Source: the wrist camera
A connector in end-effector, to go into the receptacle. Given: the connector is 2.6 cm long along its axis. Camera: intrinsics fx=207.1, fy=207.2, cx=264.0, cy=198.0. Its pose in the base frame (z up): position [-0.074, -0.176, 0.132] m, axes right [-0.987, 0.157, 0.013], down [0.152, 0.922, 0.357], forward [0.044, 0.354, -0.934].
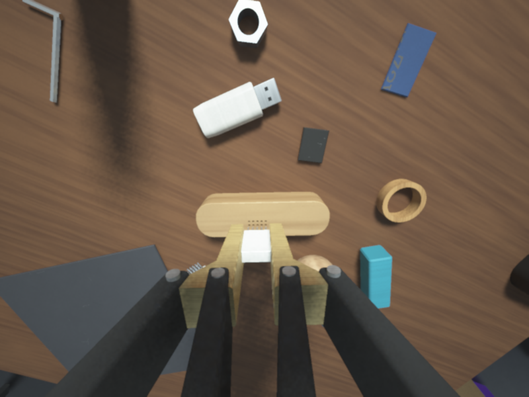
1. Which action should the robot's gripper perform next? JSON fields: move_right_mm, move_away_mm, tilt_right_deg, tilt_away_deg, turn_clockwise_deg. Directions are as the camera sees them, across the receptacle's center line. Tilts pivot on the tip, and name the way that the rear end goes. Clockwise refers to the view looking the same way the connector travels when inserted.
{"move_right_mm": 0.0, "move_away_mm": 0.1, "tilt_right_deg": 0, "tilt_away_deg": 0, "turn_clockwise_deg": 0}

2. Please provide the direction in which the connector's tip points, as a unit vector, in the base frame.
[0.00, 0.00, -1.00]

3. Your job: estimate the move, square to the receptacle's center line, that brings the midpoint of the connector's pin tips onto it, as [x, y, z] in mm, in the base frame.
[0.0, 0.1, 0.0]

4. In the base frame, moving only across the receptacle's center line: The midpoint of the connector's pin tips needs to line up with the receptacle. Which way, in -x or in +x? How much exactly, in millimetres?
0.0 mm

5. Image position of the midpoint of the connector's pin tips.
(257, 229)

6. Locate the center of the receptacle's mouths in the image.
(257, 223)

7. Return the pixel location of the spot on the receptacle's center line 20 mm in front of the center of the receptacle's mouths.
(256, 241)

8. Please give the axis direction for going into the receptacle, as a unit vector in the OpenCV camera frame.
[-0.01, -0.36, 0.93]

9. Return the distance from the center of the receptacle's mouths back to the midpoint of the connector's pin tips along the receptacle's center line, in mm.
7.9

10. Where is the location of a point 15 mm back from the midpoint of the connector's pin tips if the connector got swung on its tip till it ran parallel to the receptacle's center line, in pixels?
(256, 244)

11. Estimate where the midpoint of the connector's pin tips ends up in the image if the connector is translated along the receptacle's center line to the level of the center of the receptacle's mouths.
(257, 223)
